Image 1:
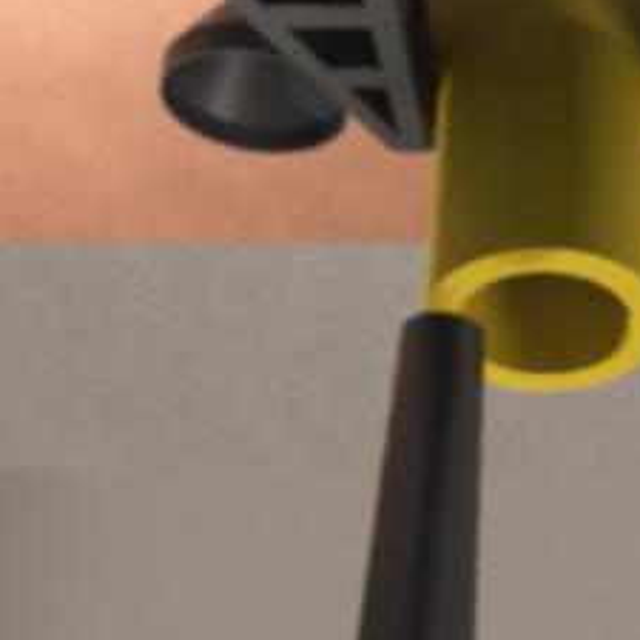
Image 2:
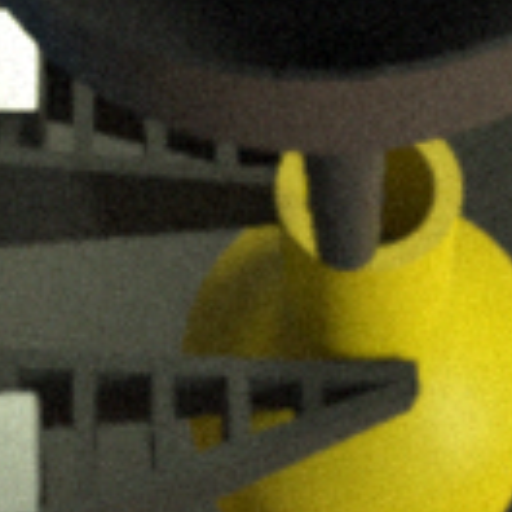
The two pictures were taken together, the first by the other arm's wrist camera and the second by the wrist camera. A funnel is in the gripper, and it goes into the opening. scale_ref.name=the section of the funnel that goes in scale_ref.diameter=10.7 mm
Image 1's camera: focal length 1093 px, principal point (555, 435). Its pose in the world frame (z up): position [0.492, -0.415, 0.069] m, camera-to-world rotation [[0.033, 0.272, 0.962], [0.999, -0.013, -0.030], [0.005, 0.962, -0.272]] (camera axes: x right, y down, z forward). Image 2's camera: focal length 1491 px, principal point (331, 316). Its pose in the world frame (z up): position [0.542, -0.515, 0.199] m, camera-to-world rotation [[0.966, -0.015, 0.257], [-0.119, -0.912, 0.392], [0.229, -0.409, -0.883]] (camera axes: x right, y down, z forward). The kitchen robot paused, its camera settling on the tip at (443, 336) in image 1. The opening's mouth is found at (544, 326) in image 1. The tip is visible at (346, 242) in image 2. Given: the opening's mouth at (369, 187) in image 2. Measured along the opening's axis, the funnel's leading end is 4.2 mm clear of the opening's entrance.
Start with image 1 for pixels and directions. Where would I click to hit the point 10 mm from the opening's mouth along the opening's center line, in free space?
(543, 408)

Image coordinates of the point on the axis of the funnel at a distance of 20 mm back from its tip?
(427, 517)

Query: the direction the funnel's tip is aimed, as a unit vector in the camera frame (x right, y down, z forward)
[0.02, -0.86, 0.51]

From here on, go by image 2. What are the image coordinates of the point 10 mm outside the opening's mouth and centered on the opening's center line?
(370, 151)

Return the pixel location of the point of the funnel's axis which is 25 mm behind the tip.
(342, 151)

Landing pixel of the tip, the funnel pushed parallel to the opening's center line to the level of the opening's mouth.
(346, 256)

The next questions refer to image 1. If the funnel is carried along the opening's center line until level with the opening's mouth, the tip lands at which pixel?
(445, 302)

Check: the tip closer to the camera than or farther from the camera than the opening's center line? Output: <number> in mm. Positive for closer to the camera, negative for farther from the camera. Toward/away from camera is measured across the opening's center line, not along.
3.4

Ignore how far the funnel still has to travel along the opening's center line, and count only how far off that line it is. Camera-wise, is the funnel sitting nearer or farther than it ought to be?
nearer

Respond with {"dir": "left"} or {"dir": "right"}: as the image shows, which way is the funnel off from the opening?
{"dir": "left"}
